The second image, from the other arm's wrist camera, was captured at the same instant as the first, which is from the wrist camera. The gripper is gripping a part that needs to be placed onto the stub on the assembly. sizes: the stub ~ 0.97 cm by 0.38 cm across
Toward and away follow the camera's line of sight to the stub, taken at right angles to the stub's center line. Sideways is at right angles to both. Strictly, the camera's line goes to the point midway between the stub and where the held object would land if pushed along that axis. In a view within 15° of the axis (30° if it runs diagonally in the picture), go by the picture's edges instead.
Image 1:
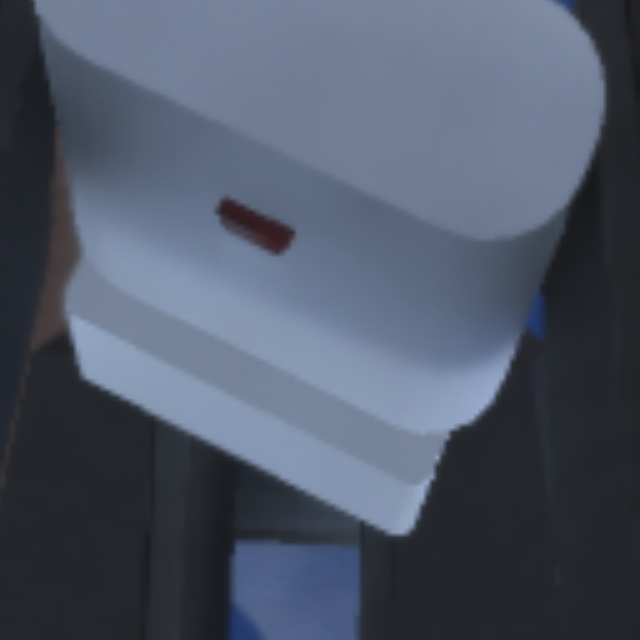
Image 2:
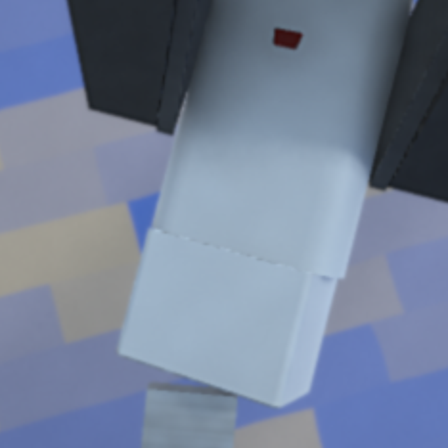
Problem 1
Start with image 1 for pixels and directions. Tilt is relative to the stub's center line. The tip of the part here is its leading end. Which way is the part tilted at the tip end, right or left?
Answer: Left
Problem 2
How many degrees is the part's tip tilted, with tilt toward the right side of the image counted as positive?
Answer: -7°
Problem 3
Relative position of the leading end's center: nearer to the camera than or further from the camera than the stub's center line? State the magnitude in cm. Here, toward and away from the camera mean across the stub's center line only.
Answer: 0.1 cm nearer
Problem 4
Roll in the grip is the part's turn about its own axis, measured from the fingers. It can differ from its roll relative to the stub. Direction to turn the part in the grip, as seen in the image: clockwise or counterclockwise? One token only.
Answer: counterclockwise
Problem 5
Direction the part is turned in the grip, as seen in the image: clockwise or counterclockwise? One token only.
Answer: clockwise
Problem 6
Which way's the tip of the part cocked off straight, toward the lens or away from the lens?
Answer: Away
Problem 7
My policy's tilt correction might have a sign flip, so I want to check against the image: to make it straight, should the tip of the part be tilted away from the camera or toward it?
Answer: The tip should be tilted toward the camera.
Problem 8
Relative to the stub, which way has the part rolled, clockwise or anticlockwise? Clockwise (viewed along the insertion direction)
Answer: Clockwise
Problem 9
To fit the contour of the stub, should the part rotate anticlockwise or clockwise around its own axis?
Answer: Anticlockwise
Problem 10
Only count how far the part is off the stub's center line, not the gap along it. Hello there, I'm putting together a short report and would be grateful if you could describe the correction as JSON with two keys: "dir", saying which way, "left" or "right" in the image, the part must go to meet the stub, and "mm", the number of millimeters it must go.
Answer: {"dir": "left", "mm": 2}
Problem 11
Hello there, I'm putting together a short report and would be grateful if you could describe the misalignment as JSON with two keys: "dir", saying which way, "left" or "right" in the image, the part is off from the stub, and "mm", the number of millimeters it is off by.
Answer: {"dir": "right", "mm": 2}
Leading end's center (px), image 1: [291, 329]
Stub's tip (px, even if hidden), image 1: [256, 332]
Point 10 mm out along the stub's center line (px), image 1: [226, 281]
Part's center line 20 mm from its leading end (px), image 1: [299, 223]
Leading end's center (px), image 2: [214, 374]
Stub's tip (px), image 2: [192, 389]
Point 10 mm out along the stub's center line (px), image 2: [201, 296]
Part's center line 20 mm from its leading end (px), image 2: [260, 195]
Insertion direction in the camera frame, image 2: [-0.10, 0.99, -0.05]
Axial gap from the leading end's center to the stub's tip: 0.2 cm
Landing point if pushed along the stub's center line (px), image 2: [212, 391]
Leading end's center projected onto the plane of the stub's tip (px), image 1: [296, 337]
